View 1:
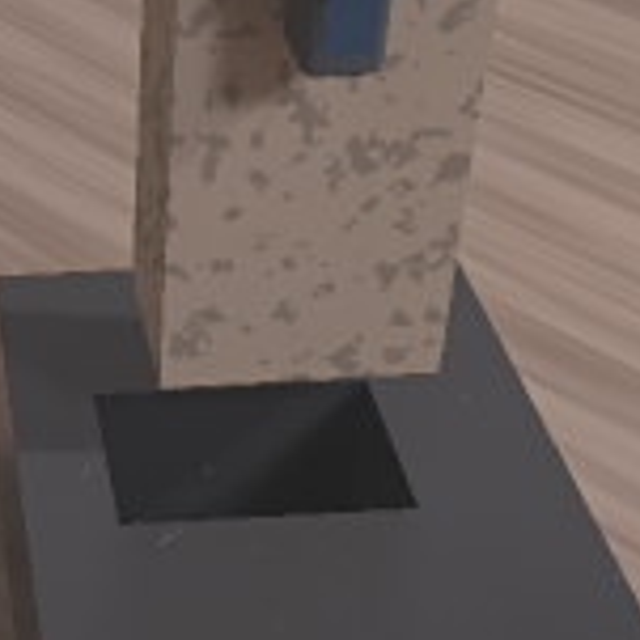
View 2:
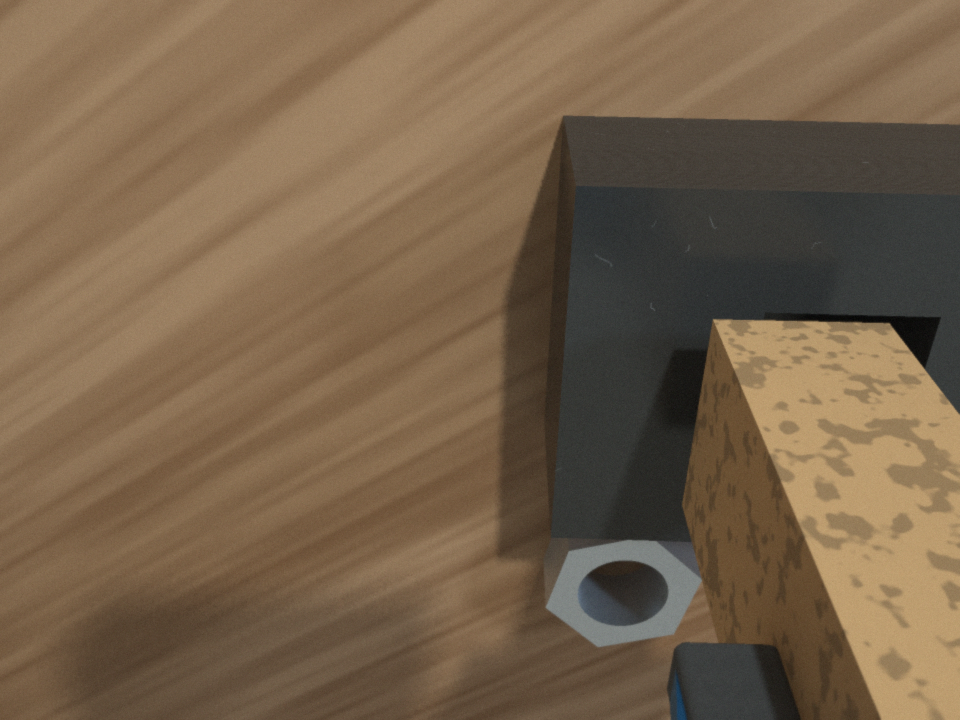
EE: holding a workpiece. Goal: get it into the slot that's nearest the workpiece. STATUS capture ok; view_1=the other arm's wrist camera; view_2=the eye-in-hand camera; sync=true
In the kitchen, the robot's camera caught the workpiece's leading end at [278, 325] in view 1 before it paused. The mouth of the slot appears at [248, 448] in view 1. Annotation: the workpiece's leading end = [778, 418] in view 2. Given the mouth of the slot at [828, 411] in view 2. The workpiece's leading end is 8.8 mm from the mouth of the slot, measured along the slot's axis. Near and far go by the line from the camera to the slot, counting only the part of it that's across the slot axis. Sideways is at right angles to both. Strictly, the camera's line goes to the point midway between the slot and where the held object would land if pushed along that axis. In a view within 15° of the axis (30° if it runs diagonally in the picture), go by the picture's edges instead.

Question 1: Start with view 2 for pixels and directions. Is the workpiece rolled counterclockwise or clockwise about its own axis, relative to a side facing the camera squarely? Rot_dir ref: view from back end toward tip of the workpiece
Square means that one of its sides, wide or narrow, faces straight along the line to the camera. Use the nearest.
Clockwise

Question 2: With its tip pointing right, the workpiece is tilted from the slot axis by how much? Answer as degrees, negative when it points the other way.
0

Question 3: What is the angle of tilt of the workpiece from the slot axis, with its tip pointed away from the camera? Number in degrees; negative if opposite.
0

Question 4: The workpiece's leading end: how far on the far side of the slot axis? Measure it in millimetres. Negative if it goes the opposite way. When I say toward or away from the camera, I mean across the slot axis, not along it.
-9

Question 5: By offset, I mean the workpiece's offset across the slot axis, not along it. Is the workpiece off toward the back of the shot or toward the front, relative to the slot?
Toward the front
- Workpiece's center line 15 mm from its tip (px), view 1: [289, 204]
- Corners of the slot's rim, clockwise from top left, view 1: [92, 394], [366, 379], [419, 508], [118, 525]
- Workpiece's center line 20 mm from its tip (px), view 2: [825, 522]
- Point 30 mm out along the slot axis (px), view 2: [910, 562]
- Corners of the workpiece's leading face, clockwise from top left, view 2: [712, 318], [888, 322], [836, 507], [681, 503]
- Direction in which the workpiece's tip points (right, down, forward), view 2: [0.02, -0.51, 0.86]
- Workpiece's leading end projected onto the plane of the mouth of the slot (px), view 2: [761, 382]
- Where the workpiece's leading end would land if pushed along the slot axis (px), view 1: [272, 391]

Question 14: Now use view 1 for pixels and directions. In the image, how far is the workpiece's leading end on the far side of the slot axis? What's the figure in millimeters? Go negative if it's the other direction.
11

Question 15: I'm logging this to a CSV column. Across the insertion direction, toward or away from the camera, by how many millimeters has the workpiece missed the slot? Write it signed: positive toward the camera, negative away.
-11
